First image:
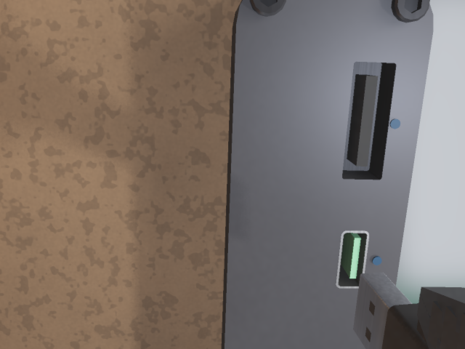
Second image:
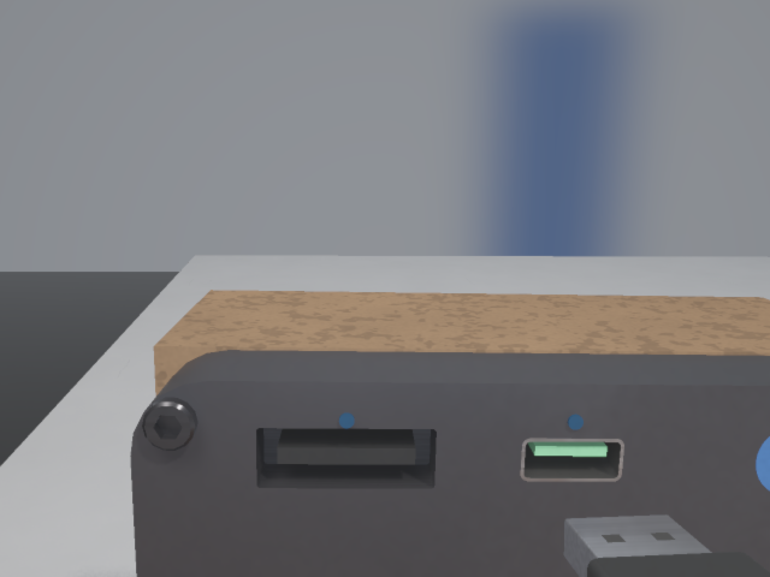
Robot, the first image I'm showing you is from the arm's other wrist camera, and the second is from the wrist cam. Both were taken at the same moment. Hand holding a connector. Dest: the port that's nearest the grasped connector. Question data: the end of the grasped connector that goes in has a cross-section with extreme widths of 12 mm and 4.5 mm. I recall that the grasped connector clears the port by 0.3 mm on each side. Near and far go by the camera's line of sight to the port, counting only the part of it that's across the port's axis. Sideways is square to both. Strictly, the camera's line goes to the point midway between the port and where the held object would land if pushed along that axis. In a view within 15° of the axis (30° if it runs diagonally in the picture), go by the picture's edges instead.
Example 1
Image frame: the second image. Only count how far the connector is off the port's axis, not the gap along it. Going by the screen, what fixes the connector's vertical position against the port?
Bring it higher

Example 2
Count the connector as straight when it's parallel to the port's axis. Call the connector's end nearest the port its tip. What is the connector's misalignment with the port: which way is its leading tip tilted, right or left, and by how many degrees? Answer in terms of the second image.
Left, 3.1 degrees

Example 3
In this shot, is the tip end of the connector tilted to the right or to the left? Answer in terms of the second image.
It's tilted to the left.

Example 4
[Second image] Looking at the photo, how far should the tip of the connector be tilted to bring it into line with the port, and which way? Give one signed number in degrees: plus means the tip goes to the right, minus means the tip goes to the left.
3.1°

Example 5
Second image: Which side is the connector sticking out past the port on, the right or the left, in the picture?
right

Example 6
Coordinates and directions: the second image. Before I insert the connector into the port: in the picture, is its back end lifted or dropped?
Lifted

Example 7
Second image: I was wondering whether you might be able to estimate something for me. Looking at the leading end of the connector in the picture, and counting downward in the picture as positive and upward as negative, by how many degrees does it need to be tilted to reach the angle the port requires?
-6.2°
